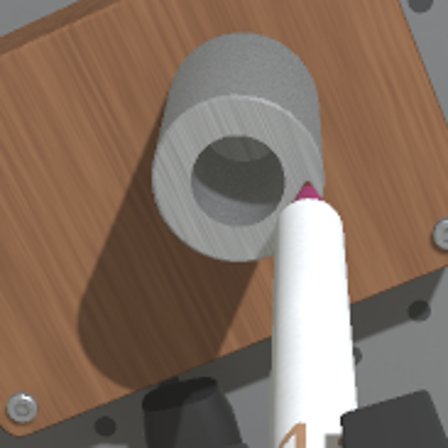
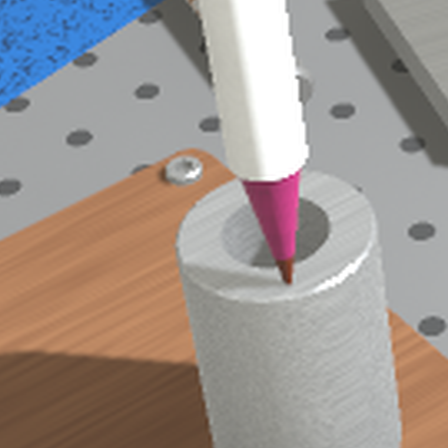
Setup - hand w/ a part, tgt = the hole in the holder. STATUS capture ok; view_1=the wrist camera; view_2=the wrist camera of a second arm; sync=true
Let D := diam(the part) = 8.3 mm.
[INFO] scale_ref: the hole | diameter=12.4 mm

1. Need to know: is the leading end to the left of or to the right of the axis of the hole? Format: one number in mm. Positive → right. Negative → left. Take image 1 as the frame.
9

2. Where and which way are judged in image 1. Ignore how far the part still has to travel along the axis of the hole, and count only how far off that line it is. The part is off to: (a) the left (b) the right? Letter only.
b

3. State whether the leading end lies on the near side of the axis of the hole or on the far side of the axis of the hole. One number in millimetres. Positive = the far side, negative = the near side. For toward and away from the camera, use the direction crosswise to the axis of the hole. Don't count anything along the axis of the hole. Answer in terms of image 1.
0
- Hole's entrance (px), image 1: (238, 181)
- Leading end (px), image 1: (307, 183)
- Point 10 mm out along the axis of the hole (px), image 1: (236, 206)
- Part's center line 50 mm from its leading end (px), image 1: (311, 337)
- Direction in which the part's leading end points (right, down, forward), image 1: [0.00, -0.50, 0.86]
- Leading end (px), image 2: (288, 282)
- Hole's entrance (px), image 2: (275, 231)
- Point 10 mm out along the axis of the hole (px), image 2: (264, 163)
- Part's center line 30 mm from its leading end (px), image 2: (252, 67)
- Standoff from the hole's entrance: 0 mm
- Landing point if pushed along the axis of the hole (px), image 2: (288, 283)
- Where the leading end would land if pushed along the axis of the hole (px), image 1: (307, 183)

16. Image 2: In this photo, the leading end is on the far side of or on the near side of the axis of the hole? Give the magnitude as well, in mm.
Near side, 9 mm

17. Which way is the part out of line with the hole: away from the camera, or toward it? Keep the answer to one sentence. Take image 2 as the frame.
It is out of line toward the camera.
